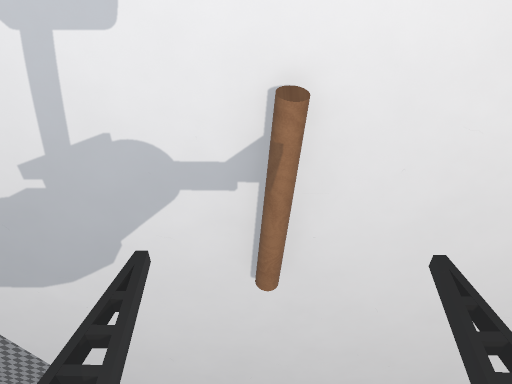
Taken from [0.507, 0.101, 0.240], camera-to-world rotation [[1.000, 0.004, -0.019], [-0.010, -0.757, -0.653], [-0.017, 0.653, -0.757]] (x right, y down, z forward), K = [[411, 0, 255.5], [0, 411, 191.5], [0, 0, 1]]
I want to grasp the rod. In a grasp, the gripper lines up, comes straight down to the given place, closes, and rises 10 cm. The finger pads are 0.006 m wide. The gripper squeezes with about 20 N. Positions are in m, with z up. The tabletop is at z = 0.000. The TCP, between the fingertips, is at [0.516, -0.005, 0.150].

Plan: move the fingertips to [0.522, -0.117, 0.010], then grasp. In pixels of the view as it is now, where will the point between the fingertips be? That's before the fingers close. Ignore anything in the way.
[283, 211]

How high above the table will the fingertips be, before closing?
0.010 m

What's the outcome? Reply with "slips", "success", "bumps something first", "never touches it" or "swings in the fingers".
success
